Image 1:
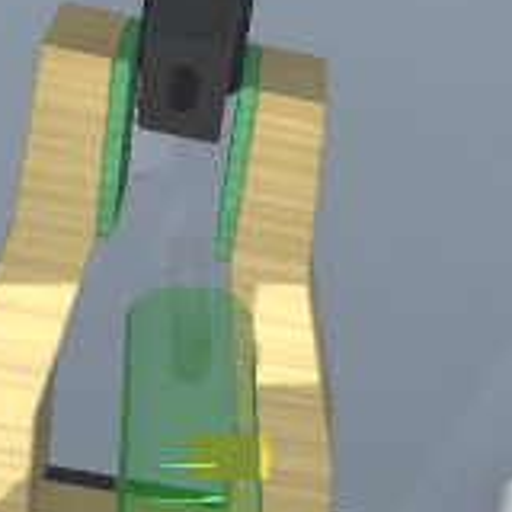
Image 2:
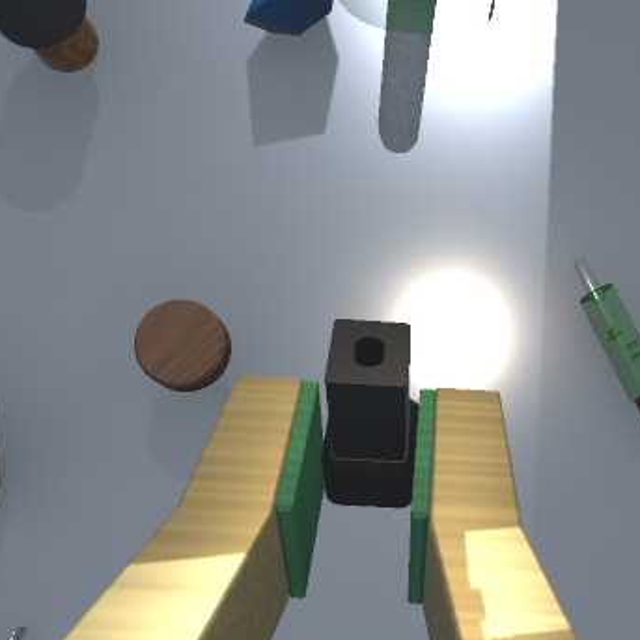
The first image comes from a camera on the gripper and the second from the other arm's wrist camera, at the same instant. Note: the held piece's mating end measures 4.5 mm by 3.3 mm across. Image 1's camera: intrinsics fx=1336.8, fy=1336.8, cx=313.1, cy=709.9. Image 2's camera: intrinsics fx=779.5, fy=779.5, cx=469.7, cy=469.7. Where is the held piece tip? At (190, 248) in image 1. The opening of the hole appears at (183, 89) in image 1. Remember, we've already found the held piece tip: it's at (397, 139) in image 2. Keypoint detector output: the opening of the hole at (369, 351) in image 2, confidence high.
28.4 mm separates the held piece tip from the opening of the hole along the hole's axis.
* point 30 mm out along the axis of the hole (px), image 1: (156, 228)
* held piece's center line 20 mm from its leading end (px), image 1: (190, 393)
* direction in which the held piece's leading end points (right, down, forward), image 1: [-0.05, -0.82, 0.56]
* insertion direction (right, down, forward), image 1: [0.02, -0.74, 0.67]
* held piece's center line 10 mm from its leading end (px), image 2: (409, 27)
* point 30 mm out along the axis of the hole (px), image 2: (360, 104)
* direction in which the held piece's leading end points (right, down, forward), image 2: [-0.17, 0.48, 0.86]
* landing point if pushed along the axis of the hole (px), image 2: (396, 367)
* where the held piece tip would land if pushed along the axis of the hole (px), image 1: (211, 115)
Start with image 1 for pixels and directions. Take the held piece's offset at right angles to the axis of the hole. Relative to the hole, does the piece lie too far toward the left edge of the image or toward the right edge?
It lies too far toward the right edge.
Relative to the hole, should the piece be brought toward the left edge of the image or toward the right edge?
It should be brought toward the left edge.
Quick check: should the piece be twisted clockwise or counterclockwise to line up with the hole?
clockwise
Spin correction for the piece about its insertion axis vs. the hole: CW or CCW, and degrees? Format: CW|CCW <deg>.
CW 9
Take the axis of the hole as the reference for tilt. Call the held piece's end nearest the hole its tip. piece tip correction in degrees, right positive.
6
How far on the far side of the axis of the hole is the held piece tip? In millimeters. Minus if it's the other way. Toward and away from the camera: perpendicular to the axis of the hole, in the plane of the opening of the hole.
2.1
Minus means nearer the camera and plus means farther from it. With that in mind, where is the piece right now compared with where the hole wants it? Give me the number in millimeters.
+2.1 mm
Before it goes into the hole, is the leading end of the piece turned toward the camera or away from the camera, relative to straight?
toward
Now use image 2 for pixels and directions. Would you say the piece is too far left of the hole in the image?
No
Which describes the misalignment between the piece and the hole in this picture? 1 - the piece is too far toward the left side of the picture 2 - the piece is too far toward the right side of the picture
2
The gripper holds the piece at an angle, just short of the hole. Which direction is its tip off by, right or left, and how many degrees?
Left, 5 degrees
